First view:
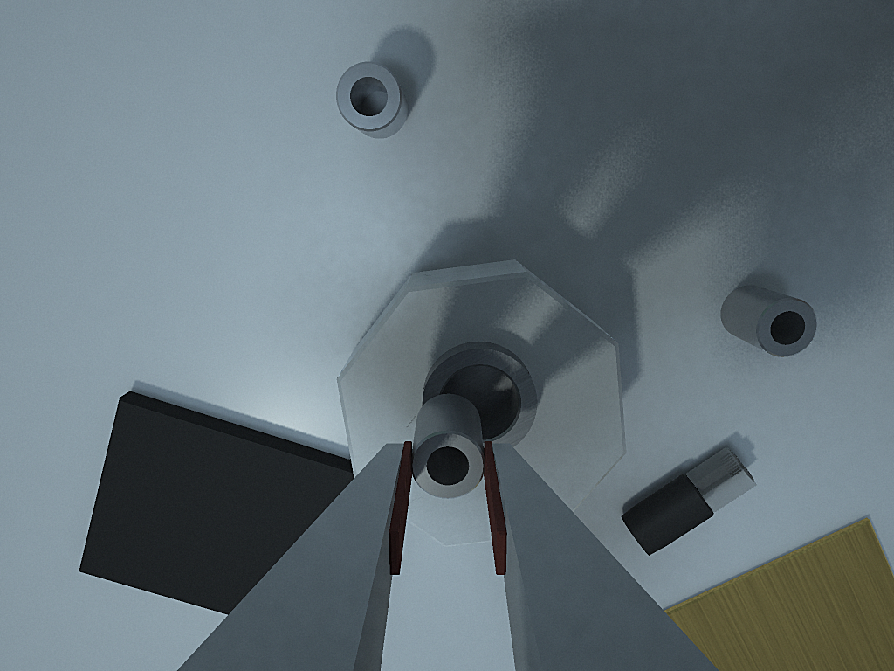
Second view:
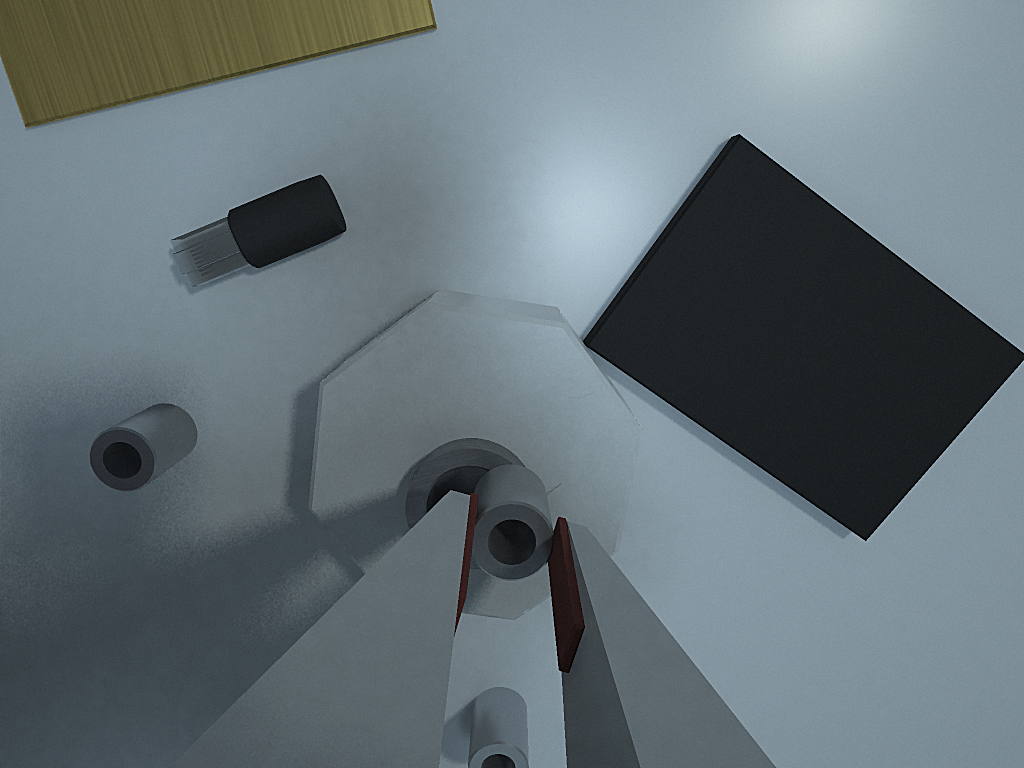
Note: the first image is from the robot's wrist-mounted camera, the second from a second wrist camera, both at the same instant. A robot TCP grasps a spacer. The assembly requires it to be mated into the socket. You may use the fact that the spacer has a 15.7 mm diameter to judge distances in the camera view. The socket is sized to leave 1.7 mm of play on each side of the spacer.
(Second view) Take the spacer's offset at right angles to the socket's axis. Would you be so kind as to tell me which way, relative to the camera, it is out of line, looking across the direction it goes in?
Toward the camera
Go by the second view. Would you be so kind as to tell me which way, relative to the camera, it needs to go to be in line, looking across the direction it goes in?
Away from the camera
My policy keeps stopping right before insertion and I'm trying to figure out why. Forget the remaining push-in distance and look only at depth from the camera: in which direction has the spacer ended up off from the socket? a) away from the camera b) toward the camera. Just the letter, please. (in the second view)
b
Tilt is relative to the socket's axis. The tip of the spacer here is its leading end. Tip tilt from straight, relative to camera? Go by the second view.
2° away from the camera.
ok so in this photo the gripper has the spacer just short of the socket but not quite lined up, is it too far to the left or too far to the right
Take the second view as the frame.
too far to the right
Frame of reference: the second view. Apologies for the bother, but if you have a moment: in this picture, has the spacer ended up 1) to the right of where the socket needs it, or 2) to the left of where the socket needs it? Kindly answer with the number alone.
1
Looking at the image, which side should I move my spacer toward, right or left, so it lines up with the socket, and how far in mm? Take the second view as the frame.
Left, 8.4 mm
